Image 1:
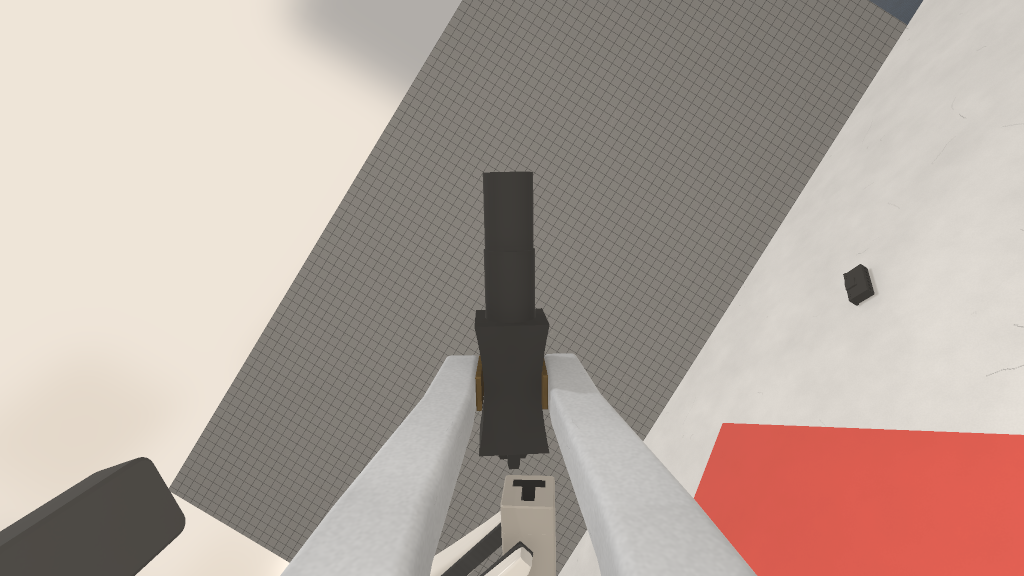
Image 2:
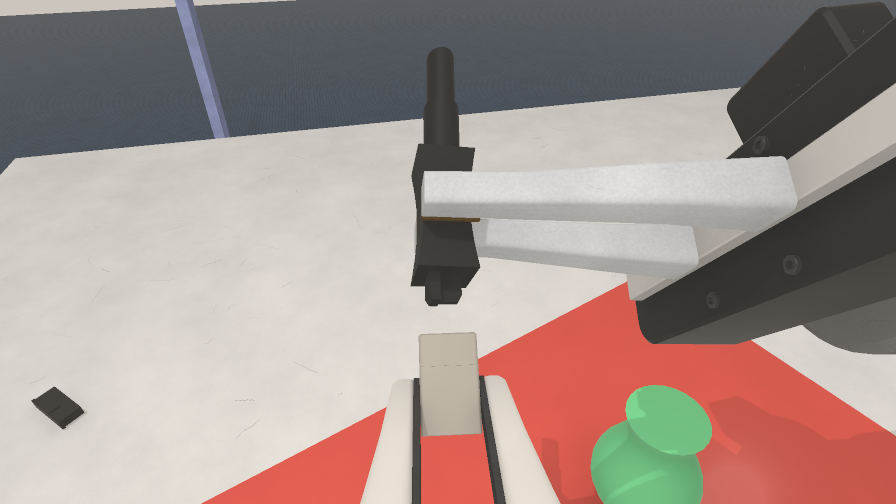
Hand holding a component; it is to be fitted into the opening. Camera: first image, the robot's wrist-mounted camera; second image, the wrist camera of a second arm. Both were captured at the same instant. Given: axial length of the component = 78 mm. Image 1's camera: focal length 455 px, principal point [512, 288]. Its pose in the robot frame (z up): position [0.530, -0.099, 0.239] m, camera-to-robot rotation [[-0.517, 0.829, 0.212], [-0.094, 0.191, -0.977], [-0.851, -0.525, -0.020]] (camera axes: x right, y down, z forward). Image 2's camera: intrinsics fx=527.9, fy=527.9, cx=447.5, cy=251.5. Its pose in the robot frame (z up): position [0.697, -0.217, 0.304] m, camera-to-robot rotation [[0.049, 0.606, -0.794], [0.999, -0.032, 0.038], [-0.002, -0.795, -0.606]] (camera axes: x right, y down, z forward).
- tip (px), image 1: [513, 461]
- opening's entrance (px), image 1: [528, 490]
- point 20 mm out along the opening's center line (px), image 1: [526, 423]
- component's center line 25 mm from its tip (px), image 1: [511, 377]
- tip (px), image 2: [444, 303]
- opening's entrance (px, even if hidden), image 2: [446, 337]
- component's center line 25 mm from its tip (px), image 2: [442, 215]
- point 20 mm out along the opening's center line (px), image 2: [443, 265]
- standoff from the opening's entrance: 8 mm
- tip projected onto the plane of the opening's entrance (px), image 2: [445, 335]
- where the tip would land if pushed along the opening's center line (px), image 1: [514, 488]
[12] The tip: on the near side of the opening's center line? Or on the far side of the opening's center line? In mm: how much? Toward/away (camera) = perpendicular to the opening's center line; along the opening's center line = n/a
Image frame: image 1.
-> far side, 1 mm
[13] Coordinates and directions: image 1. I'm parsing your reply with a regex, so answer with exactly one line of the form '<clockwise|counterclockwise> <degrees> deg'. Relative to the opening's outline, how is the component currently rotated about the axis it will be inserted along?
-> counterclockwise 8 deg
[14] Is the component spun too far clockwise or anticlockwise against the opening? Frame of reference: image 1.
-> anticlockwise
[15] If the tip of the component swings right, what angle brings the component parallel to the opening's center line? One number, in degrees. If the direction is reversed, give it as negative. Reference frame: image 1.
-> 1
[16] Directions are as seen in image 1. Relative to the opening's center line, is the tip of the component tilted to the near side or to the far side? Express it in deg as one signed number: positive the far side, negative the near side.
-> 1
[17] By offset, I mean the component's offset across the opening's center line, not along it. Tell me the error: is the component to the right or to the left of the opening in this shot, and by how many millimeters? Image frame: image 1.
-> To the left, 4 millimeters
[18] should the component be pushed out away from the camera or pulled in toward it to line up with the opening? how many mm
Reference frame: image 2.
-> pushed out away from the camera, 4 mm
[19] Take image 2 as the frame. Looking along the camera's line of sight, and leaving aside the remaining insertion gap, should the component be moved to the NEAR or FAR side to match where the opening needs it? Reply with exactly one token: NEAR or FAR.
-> FAR
